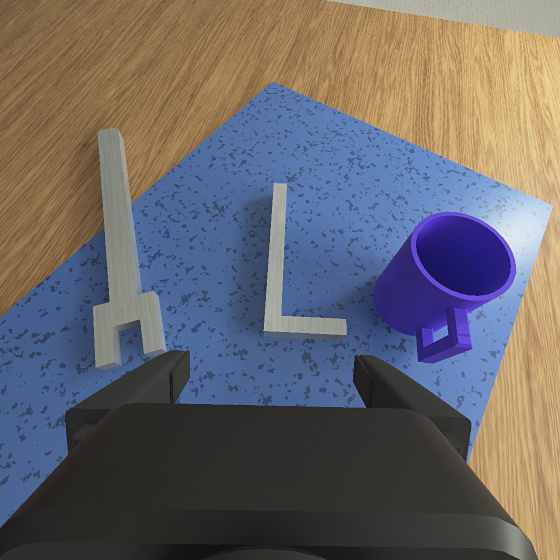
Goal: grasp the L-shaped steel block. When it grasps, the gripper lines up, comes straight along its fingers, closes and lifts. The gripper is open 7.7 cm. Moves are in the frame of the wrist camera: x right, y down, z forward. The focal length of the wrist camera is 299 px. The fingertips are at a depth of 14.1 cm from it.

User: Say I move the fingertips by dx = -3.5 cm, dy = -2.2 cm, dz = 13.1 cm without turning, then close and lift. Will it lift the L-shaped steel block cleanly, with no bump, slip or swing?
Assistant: No.

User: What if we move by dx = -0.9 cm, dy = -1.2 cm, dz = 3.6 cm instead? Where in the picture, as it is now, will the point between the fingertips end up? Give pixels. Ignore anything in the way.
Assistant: (258, 328)

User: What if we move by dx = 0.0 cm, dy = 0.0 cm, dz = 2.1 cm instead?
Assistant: (273, 354)
